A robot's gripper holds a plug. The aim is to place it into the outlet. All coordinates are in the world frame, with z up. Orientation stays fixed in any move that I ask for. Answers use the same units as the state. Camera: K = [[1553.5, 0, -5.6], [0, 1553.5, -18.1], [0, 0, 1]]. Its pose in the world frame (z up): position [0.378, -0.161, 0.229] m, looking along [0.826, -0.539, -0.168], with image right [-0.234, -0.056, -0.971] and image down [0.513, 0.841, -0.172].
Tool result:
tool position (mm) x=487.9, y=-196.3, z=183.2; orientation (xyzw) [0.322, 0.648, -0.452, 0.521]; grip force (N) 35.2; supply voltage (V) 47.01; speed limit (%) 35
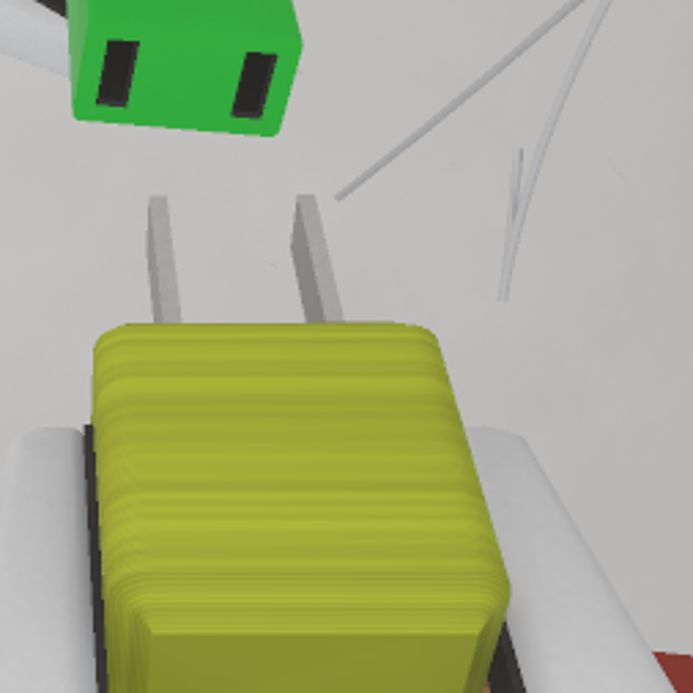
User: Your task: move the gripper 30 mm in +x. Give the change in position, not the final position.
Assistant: x=30.0, y=0.0, z=0.0
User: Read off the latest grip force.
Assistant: 35.2 N
